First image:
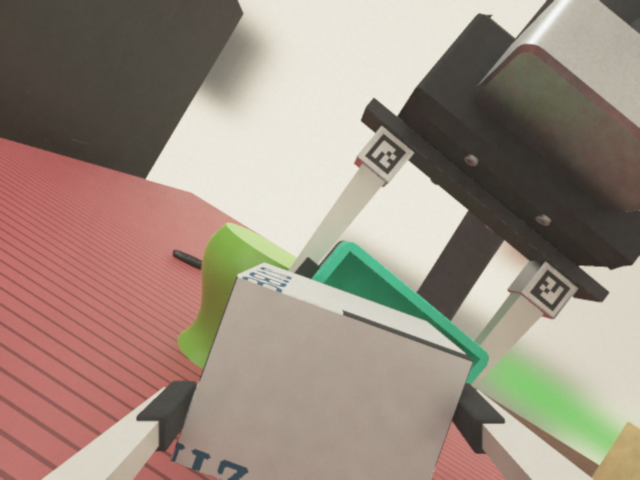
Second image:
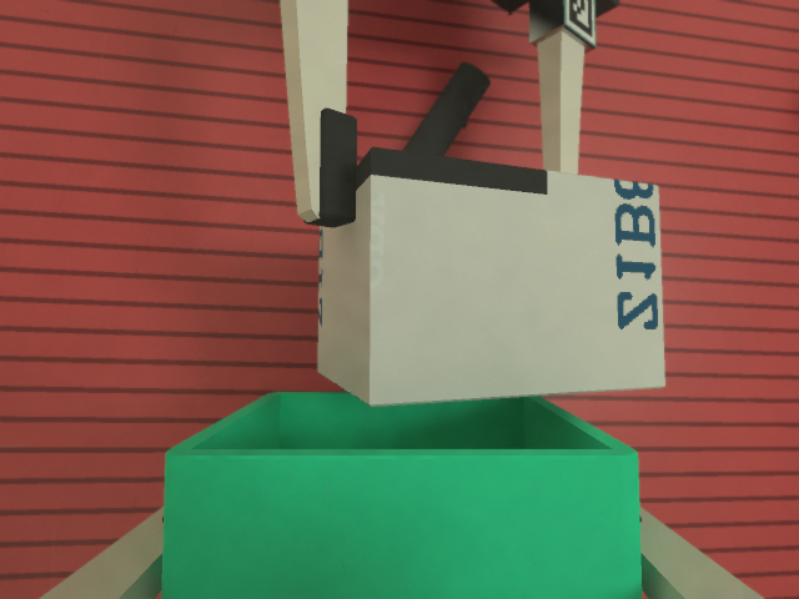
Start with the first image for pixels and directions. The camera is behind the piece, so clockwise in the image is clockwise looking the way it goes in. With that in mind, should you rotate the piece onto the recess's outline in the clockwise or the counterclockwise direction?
Rotate it in the clockwise direction.
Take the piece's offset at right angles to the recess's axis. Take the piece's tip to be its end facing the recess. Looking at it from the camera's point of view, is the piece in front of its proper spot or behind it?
front
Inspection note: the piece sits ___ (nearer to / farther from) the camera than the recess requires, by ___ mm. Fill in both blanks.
Nearer to, 5.7 mm
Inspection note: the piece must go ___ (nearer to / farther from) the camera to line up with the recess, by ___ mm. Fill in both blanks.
Farther from, 5.7 mm
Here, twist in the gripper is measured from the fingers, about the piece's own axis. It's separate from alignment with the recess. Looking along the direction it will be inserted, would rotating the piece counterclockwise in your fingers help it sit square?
Yes
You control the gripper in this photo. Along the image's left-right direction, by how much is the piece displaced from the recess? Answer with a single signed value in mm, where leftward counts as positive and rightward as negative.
+17.1 mm
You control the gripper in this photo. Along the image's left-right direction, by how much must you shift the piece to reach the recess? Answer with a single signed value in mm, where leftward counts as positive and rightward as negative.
-17.1 mm
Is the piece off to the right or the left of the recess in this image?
The left
